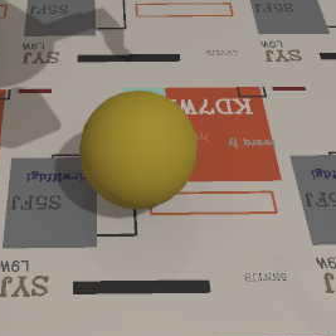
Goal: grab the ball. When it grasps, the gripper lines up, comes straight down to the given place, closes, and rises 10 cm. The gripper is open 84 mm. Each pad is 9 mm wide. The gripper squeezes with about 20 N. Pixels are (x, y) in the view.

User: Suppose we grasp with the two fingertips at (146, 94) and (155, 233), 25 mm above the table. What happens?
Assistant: It's held firmly, and lifts cleanly.
